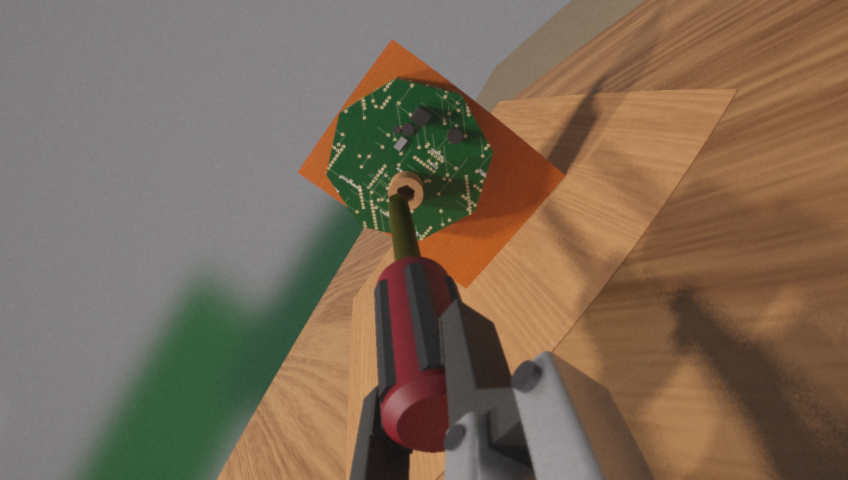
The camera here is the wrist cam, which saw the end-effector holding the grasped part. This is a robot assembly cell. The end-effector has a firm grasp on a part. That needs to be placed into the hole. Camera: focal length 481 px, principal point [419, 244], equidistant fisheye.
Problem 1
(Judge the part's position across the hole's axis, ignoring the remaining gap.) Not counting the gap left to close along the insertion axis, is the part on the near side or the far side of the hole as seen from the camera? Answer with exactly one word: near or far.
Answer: far
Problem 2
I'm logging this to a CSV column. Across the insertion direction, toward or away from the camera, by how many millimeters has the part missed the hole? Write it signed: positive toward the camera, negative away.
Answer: -1
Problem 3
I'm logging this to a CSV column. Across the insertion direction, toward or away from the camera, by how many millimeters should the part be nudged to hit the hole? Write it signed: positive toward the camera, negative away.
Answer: 1
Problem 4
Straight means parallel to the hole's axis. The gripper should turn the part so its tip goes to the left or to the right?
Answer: So the tip goes to the right.
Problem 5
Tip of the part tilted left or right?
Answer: Left
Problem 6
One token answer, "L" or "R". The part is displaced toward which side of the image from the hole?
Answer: L
